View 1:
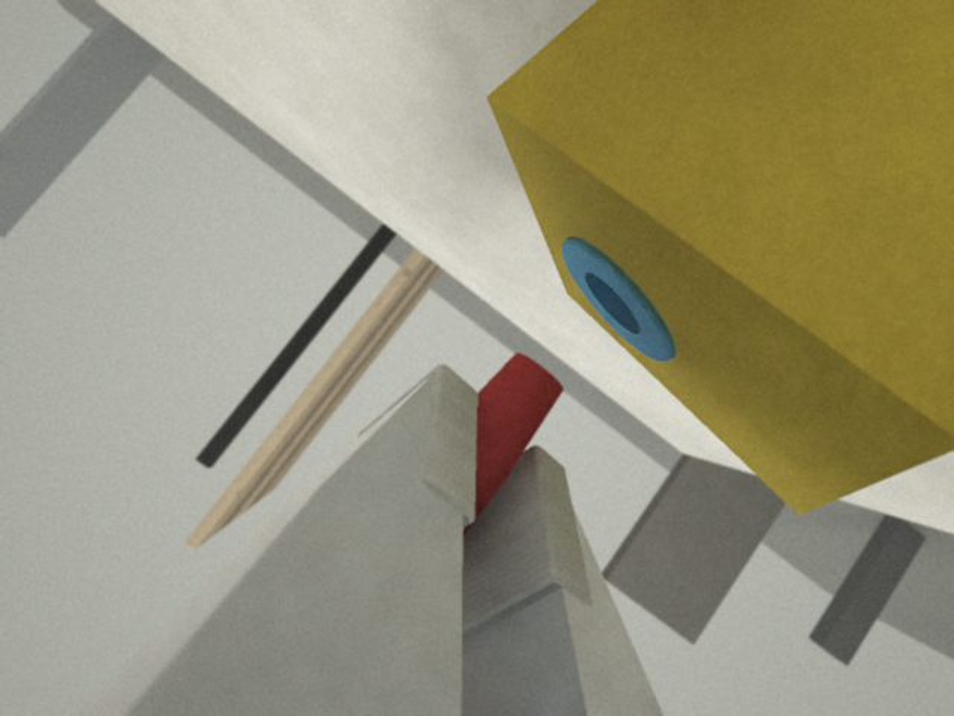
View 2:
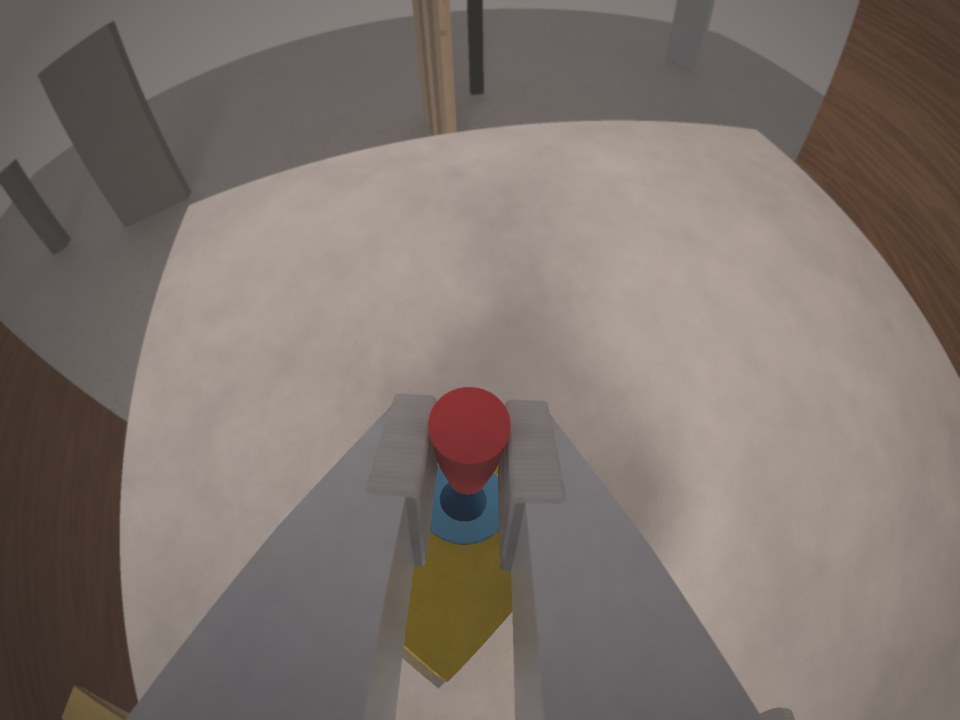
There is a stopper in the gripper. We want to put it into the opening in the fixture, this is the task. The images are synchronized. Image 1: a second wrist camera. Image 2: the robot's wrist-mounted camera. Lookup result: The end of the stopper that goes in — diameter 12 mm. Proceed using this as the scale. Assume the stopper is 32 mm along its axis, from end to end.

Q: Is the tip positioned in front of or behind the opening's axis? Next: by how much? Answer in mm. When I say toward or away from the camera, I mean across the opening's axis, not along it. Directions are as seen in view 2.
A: 0 mm
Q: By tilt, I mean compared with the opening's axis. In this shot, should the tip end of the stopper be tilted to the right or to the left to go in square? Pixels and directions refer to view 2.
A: It should be tilted to the left.
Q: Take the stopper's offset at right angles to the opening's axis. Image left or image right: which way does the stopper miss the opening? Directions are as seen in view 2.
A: Image left
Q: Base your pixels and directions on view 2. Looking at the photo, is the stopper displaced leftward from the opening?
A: Yes
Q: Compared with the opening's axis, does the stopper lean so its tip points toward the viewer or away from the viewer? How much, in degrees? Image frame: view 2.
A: away, 14 deg
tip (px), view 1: [539, 371]
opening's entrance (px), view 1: [611, 303]
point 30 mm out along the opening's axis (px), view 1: [463, 428]
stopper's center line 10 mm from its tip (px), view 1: [499, 422]
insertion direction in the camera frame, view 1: [0.76, -0.64, -0.04]
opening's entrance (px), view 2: [463, 499]
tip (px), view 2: [467, 474]
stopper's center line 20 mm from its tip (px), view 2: [468, 448]
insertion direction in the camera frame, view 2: [-0.16, 0.67, 0.73]
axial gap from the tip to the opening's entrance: 15 mm
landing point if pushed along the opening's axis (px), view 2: [459, 499]
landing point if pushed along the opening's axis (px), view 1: [615, 308]
